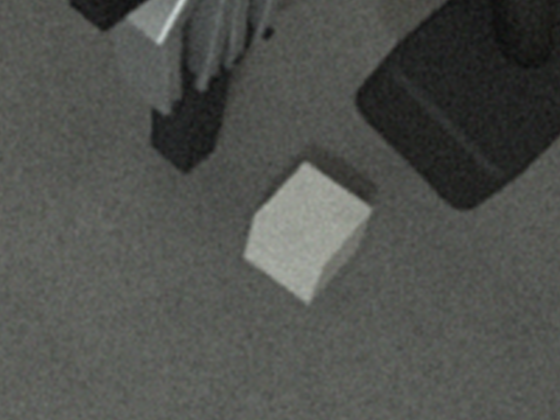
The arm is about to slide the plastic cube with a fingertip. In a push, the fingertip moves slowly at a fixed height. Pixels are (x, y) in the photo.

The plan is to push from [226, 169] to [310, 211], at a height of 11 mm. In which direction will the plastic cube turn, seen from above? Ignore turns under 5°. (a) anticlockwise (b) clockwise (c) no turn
b
